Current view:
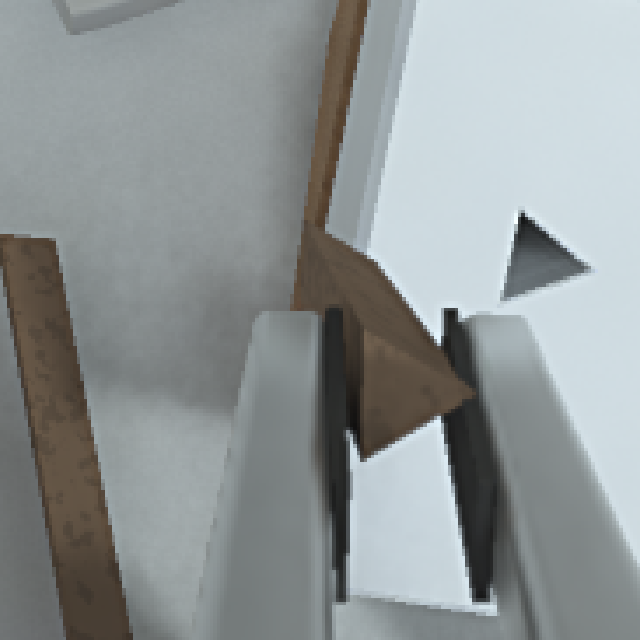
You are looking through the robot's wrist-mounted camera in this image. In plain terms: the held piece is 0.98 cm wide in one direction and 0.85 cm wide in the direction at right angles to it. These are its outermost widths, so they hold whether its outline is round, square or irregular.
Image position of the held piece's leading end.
(326, 261)

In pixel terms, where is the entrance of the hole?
(537, 261)

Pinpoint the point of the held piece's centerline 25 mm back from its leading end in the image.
(346, 296)

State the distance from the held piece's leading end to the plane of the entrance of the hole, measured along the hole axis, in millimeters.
12.4

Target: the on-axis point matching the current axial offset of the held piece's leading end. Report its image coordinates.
(552, 294)

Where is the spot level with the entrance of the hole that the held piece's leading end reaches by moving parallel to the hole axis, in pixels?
(323, 229)

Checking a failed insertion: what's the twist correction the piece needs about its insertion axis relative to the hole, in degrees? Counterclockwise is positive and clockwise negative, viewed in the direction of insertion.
-9°

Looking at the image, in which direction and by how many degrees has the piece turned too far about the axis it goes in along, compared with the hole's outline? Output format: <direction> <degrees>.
counterclockwise 9

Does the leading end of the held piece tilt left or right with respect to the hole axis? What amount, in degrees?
5° left

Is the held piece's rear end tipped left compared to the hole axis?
no

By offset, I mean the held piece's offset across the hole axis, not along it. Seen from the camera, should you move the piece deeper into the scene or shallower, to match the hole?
Deeper

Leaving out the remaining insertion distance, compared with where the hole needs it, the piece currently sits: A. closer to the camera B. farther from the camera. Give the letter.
A

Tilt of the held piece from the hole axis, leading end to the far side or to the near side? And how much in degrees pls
8° to the far side

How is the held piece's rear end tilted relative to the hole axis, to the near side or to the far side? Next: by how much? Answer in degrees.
8° to the near side

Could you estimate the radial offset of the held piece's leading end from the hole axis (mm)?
26.3
